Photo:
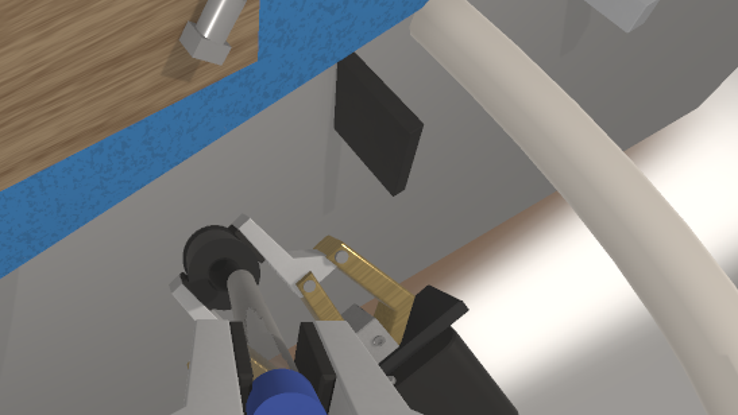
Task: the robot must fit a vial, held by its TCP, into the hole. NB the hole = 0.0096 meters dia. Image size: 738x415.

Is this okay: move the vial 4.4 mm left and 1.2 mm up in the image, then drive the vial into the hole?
Not yet. Swing the vial's rear end 3 degrees right, pivoting on its tip. Then make that move, and guide it straight in.
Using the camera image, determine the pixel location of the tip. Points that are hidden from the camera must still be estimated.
(240, 282)
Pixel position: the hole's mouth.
(224, 275)
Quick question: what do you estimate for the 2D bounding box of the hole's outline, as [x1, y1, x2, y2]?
[209, 260, 239, 289]
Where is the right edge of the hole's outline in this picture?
(239, 275)
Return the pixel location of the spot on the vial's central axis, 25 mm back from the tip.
(246, 300)
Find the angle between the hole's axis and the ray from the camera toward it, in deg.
10
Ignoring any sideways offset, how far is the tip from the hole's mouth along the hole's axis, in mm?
Unclear from nearly end-on: roughly 0 to 15 mm. A side view would settle it.
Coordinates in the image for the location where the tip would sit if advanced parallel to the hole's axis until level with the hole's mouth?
(237, 278)
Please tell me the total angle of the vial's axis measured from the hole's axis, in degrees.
3
